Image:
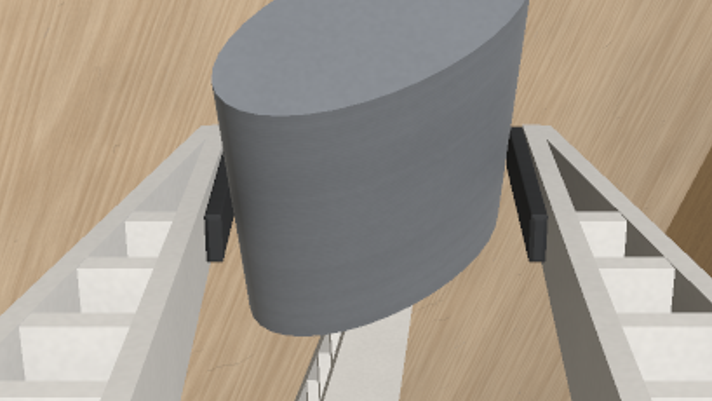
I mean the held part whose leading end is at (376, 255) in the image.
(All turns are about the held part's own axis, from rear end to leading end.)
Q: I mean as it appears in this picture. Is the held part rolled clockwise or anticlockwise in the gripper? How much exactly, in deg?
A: Anticlockwise, 30.1°

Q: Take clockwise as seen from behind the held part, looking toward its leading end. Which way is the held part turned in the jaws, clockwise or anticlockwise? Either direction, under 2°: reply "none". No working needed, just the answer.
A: Anticlockwise
